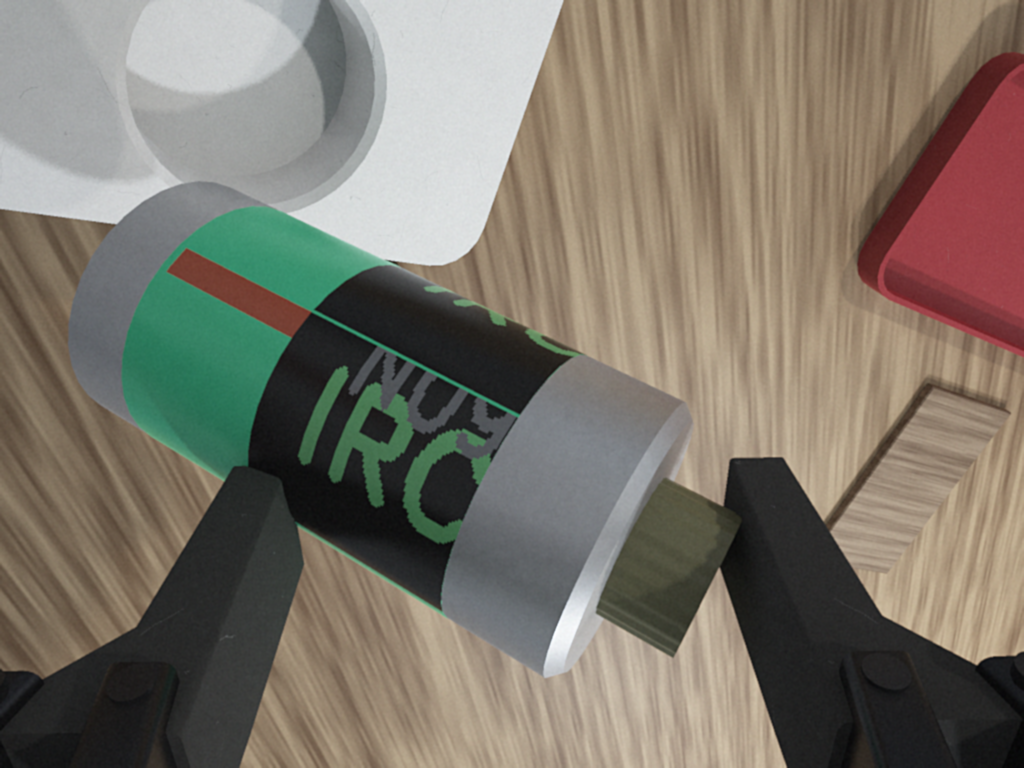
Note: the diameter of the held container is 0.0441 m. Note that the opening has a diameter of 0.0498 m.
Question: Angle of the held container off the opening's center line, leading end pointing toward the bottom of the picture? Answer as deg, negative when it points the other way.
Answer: -9
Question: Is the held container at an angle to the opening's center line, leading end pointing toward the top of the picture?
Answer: yes
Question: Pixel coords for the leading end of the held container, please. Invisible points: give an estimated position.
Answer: [171, 297]
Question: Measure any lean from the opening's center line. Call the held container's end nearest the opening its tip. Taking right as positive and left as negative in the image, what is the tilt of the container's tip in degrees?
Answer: -30°
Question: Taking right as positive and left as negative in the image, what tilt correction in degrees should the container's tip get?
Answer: 30°
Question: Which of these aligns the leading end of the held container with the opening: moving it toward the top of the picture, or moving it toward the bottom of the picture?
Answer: up
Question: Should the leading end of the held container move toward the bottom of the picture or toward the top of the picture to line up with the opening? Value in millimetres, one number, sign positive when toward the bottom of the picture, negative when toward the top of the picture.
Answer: -22.4
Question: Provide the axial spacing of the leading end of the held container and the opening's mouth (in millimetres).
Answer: 31.6 mm
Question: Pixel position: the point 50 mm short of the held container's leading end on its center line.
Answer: [401, 421]
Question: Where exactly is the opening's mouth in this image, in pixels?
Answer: [262, 91]
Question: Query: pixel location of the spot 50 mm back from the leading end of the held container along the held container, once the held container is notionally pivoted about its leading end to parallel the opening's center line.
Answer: [246, 467]
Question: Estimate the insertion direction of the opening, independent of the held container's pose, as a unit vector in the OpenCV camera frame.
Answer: [-0.49, -0.53, 0.69]
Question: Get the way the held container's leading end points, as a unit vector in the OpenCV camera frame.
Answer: [-0.85, -0.43, 0.30]
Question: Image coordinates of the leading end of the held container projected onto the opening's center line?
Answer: [312, 144]
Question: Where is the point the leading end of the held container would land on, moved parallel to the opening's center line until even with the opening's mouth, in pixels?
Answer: [139, 225]
